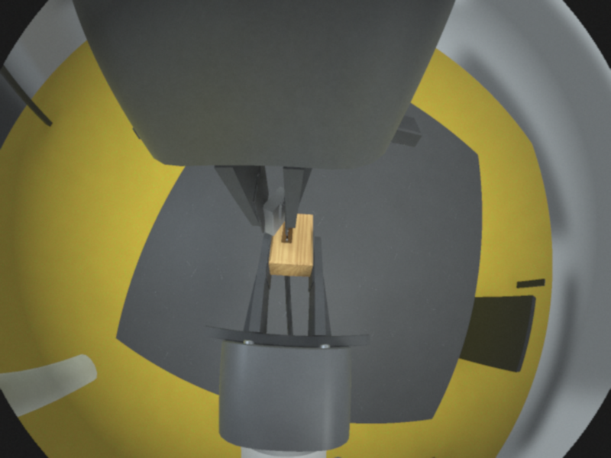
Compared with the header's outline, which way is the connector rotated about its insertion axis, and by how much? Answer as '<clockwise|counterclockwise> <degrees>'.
clockwise 25
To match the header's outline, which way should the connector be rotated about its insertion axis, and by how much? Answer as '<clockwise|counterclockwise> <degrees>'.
counterclockwise 25
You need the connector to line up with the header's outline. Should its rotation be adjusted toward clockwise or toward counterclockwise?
It should be adjusted toward counterclockwise.
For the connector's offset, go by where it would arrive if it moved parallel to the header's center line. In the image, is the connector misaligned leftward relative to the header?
Yes
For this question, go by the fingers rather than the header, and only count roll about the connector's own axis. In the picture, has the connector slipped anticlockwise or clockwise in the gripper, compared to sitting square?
clockwise
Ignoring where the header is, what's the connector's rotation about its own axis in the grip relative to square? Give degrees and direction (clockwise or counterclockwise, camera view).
25° clockwise
